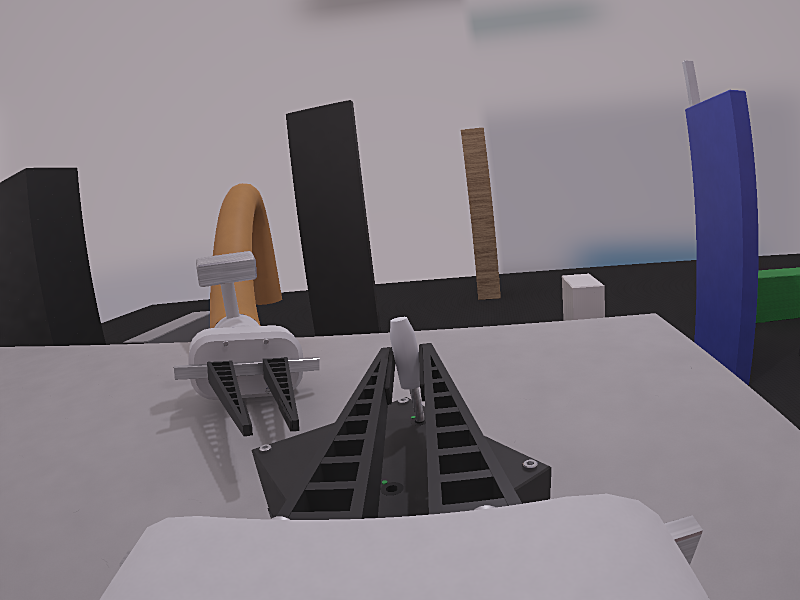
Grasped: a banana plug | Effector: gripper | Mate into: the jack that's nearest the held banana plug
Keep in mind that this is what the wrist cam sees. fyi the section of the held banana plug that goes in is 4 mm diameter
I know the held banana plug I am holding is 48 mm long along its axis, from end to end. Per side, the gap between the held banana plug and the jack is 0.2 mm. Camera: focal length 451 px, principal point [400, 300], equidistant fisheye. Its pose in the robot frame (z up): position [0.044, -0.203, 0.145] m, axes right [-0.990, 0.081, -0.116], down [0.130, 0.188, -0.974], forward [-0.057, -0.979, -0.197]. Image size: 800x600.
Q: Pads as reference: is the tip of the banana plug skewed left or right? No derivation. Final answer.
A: right
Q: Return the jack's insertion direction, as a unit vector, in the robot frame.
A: [0.00, 0.00, -1.00]
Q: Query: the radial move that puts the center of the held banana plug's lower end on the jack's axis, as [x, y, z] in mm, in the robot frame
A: [0.6, -0.5, 0.0]
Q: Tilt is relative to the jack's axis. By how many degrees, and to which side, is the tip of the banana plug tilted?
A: 5° to the right
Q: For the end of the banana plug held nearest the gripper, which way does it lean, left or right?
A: left
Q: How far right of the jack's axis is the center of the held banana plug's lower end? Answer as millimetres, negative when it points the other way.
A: 0.6
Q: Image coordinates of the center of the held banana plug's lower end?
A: [420, 420]
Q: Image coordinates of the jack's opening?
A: [419, 421]
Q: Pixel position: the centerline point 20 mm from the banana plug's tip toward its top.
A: [412, 380]
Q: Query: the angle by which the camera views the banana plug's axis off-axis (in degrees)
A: 65
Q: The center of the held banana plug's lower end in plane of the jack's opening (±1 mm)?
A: yes
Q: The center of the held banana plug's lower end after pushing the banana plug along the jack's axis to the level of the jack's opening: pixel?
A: [420, 421]
